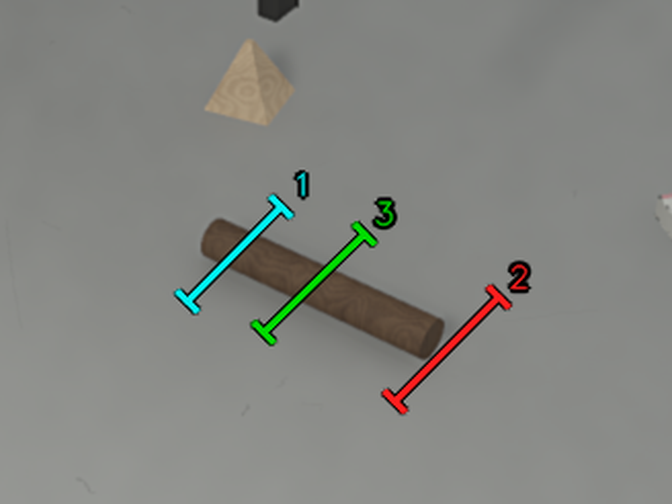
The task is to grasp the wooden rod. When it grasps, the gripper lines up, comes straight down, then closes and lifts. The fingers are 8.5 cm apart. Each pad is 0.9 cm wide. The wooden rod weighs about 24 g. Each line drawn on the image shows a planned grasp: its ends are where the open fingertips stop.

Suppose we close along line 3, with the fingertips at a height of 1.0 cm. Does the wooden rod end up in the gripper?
Yes.
